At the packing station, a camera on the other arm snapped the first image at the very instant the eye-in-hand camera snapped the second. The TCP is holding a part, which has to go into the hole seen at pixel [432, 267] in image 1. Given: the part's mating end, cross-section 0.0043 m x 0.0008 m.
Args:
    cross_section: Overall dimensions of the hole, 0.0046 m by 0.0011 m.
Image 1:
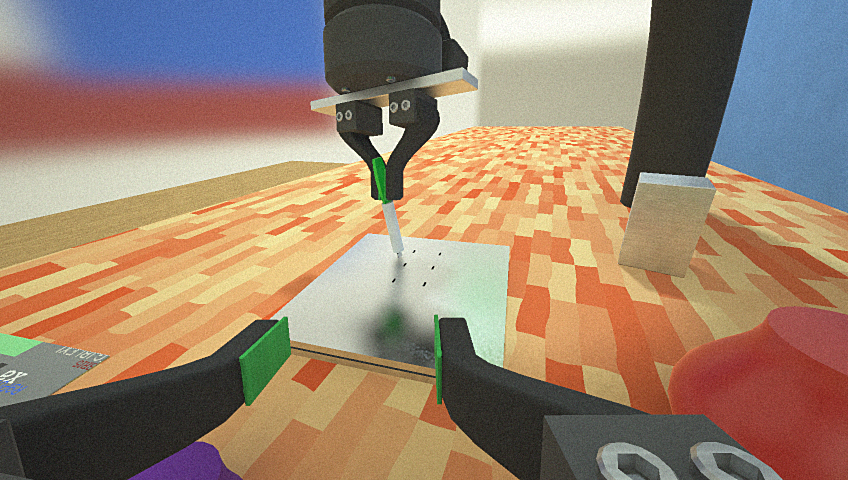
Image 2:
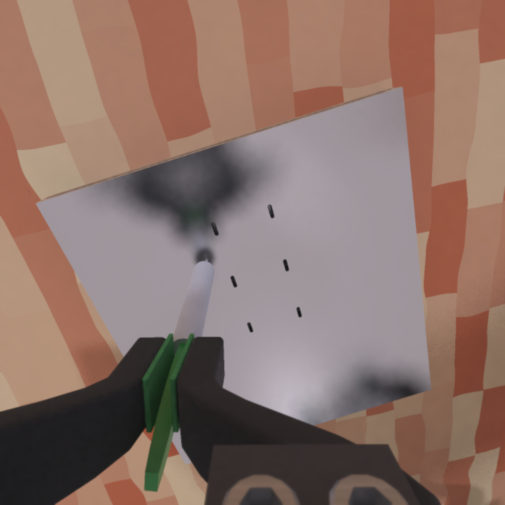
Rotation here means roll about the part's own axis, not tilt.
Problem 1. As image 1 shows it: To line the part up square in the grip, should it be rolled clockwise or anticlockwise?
Anticlockwise
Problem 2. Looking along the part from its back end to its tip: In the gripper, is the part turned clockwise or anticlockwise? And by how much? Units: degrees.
11 degrees clockwise
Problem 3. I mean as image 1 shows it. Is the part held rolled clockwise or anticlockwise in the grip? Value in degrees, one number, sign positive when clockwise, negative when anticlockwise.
11
